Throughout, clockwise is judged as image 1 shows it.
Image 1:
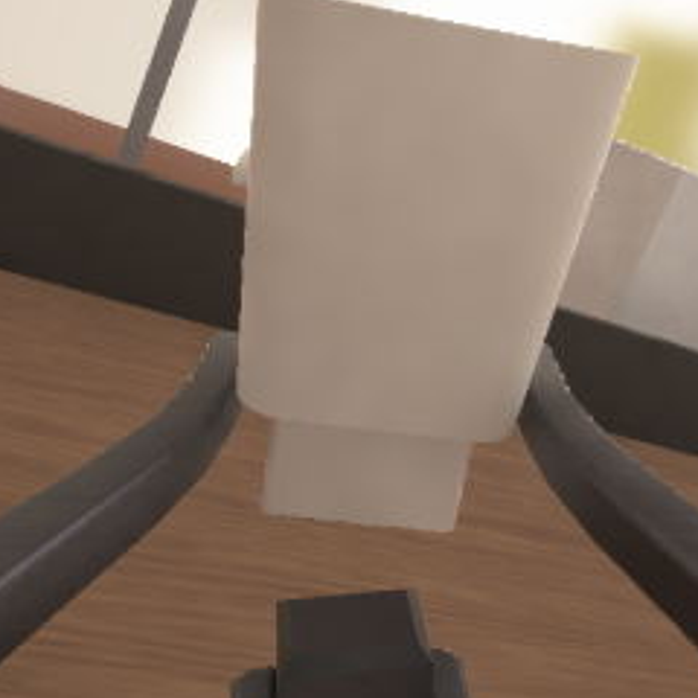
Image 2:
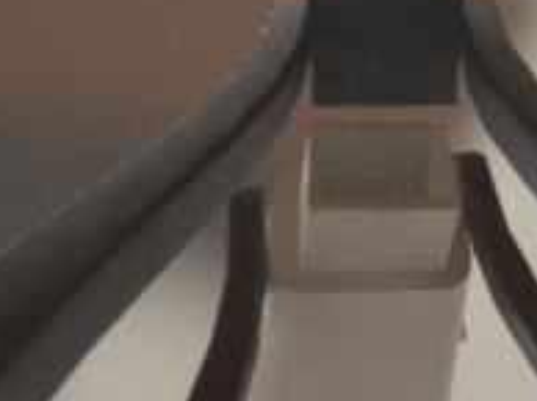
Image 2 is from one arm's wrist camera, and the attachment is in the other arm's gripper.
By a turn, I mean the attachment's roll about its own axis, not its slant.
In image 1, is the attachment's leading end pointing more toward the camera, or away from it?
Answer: Away
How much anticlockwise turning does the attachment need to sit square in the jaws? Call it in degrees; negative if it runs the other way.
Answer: -4
